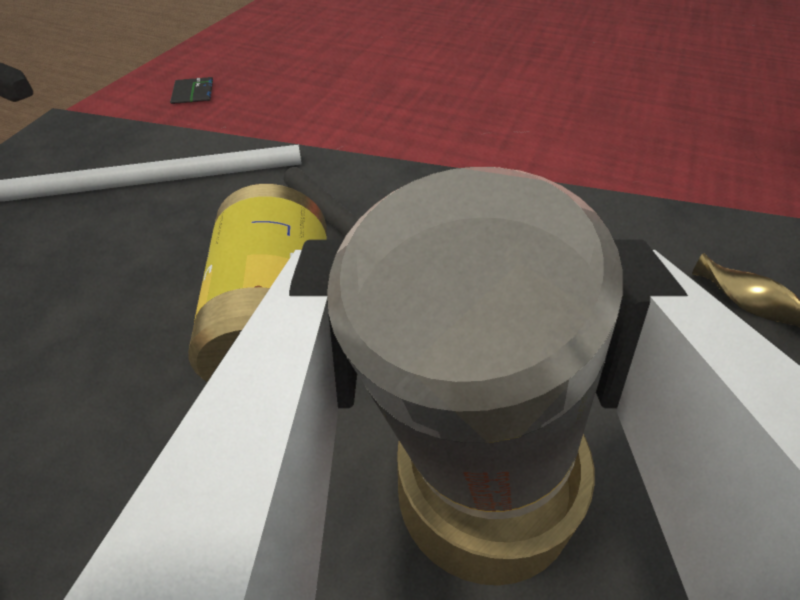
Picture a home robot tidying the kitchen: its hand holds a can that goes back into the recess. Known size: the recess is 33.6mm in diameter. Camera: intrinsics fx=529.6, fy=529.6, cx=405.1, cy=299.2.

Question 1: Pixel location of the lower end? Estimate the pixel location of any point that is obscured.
(492, 435)
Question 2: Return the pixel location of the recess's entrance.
(494, 454)
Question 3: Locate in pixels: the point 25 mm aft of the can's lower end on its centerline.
(484, 382)
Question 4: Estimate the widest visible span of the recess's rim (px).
175
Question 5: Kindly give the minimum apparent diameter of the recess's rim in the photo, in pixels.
153
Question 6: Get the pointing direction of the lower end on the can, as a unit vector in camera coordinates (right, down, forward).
[0.18, 0.53, 0.83]
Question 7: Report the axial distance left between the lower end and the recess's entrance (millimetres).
7
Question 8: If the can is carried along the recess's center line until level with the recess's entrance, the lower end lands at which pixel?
(487, 453)
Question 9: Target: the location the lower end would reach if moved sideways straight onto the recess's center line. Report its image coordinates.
(499, 436)
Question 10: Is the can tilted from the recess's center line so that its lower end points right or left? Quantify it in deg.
7° right
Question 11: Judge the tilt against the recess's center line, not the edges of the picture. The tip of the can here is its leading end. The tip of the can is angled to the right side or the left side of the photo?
It is angled to the right side.
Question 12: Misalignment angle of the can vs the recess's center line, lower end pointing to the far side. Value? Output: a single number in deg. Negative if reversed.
13
